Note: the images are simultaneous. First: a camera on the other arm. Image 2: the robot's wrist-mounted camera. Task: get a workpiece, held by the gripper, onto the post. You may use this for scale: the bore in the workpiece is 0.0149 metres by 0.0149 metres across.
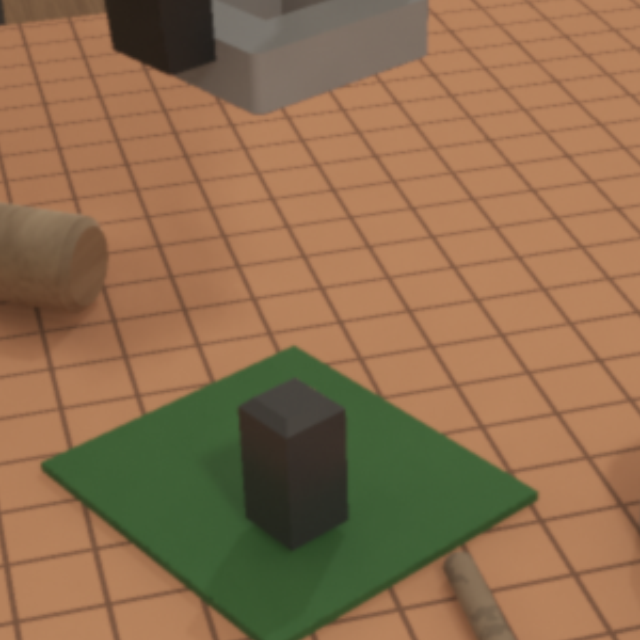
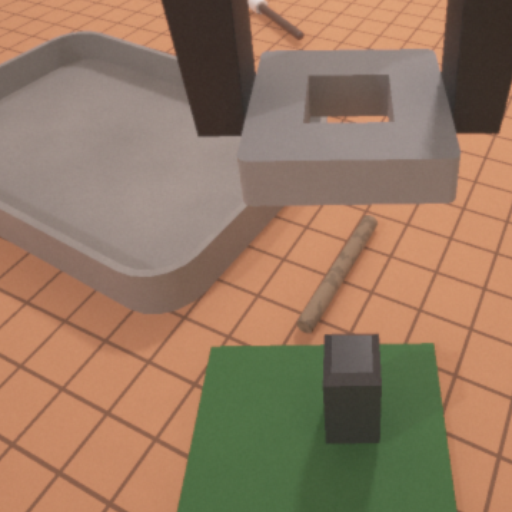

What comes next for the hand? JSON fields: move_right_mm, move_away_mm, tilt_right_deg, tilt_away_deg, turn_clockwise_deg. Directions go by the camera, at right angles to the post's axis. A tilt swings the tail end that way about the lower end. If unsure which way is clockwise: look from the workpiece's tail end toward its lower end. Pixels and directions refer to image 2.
{"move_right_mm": 0.1, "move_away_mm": 0.0, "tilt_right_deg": 0, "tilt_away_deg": 0, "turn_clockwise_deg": 0}
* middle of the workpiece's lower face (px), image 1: (275, 54)
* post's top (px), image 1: (291, 398)
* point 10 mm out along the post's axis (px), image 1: (288, 349)
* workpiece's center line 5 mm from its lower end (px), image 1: (274, 22)
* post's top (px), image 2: (351, 353)
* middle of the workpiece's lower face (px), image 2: (349, 140)
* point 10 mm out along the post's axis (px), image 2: (351, 326)
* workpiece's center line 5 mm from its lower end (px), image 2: (348, 117)
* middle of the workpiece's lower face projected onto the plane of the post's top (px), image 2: (351, 353)
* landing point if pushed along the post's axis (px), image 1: (291, 398)
